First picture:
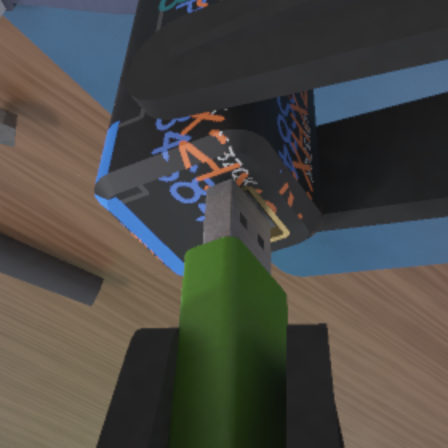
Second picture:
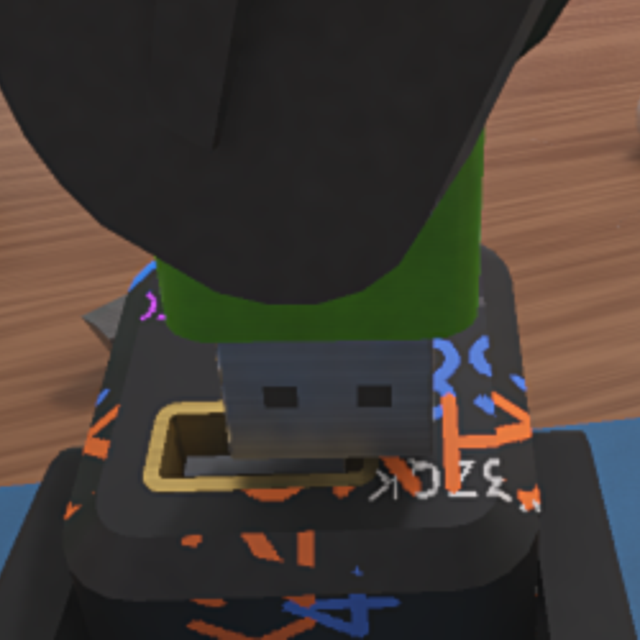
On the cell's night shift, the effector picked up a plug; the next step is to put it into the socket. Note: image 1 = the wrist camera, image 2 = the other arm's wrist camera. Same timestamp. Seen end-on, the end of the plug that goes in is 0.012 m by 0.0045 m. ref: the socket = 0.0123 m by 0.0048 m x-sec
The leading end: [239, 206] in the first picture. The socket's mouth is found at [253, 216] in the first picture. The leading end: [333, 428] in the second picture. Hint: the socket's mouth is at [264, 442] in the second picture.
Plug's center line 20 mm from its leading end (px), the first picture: [236, 326]
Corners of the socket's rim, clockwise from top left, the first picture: [219, 198], [247, 188], [284, 233], [257, 242]
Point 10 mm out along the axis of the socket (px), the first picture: [252, 272]
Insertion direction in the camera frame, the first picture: [-0.02, -0.64, 0.77]
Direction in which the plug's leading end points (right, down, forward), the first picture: [-0.04, -0.61, 0.79]
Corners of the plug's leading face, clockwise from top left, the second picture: [238, 399], [430, 396], [433, 458], [230, 462]
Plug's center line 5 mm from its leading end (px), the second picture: [329, 373]
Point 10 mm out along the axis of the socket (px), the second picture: [246, 325]
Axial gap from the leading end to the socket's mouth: 1 mm
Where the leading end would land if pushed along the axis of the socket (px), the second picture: [334, 440]
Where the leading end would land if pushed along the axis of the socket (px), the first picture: [239, 200]
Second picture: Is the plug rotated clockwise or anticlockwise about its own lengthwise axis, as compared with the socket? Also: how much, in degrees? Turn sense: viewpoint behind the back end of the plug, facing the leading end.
0 degrees
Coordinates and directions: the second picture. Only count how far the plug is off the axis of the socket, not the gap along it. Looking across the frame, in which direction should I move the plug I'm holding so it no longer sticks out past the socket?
To the left.
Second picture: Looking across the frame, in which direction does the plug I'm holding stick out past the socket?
To the right.
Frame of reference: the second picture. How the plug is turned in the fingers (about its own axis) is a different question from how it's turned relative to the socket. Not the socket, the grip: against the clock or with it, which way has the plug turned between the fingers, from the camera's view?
against
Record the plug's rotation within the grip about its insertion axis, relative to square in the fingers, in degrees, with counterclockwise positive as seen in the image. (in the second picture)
+25°
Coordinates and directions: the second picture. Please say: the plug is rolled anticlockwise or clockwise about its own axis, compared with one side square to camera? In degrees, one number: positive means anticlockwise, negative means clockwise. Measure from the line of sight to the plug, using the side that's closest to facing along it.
-5
